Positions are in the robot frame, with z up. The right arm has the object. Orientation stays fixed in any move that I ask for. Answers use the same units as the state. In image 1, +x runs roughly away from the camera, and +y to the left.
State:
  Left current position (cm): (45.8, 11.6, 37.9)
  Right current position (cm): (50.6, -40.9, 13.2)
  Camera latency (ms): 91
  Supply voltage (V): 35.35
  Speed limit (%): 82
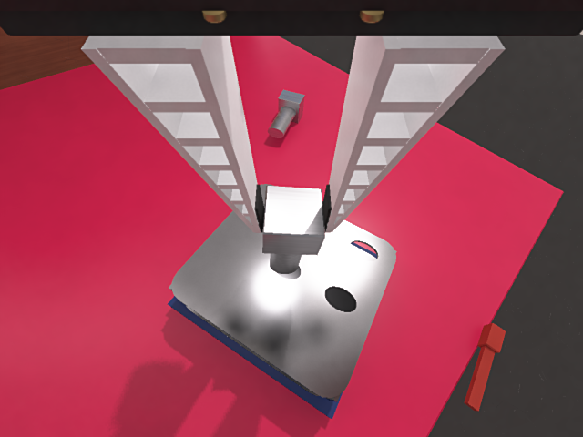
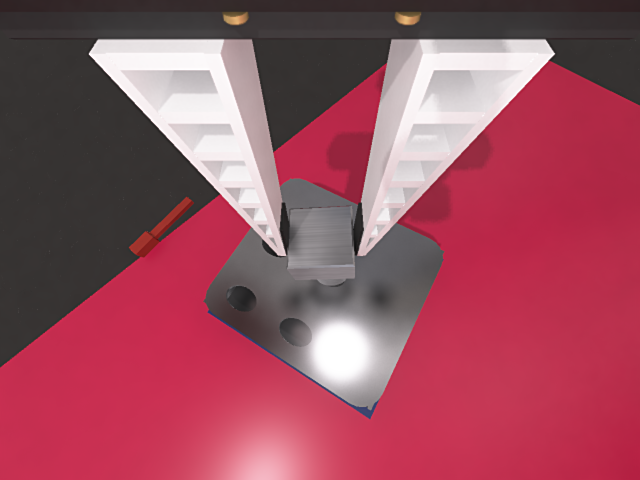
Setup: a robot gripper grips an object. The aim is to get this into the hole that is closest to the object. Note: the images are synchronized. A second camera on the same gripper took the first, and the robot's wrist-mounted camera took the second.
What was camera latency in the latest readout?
91 ms

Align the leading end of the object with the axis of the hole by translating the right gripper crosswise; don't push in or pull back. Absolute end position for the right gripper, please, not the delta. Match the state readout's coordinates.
(50.4, -41.1, 13.2)
